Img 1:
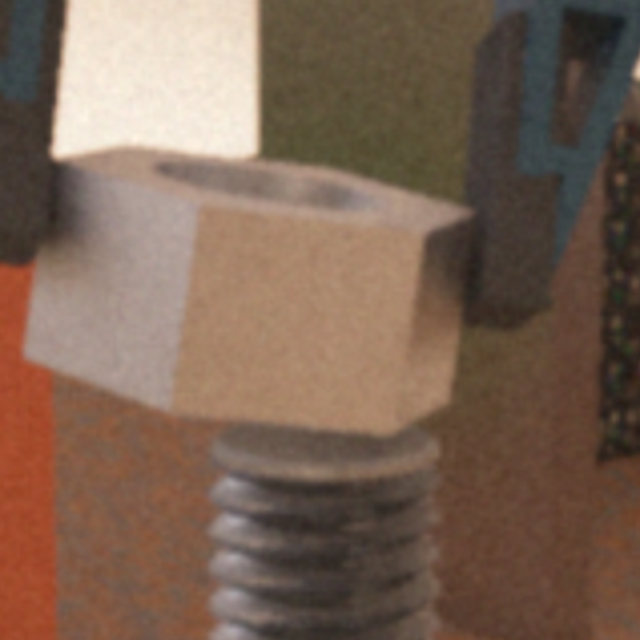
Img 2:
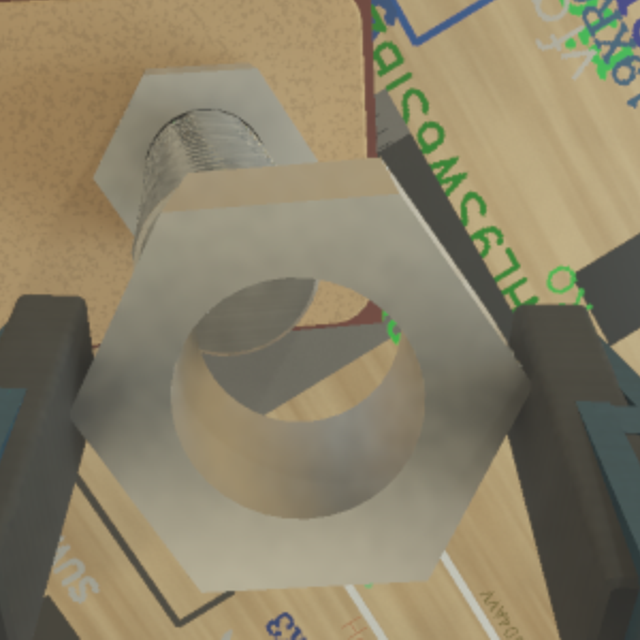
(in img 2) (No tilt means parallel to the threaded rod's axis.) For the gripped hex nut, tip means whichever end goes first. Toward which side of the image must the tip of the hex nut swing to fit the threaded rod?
Left
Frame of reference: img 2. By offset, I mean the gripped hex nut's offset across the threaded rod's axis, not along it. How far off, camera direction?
7.9 mm too far from the camera.
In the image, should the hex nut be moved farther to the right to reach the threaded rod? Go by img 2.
No
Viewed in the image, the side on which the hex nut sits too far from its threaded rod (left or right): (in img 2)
Right
